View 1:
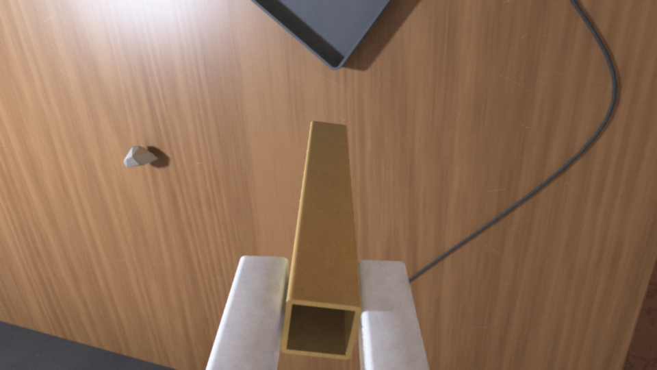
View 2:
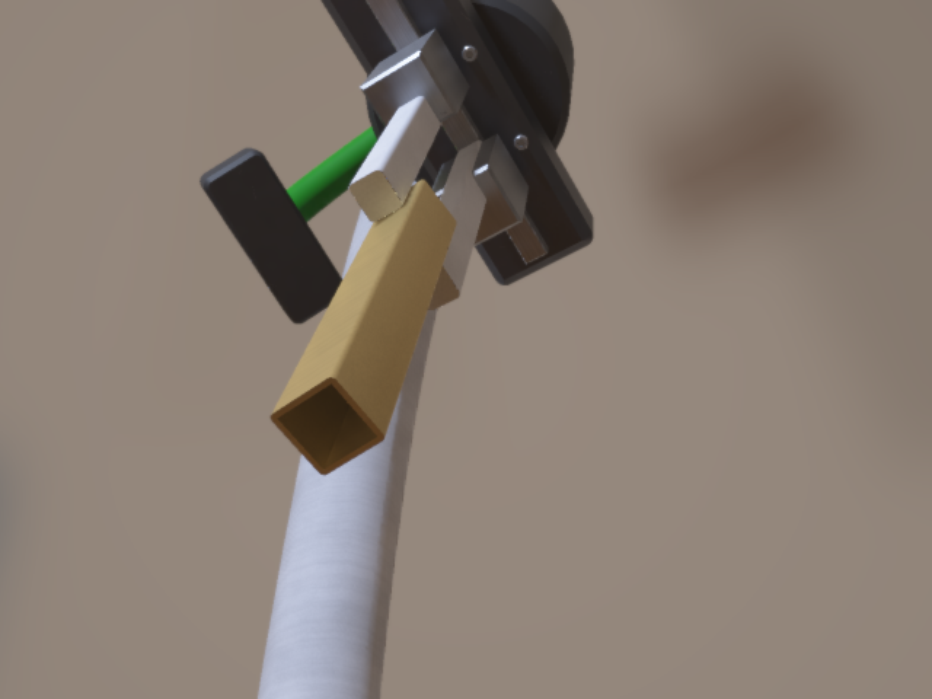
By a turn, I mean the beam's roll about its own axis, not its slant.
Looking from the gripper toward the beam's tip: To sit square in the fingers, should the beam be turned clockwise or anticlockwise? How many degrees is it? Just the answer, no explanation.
Anticlockwise, 5.7 deg
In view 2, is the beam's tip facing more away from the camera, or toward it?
Toward
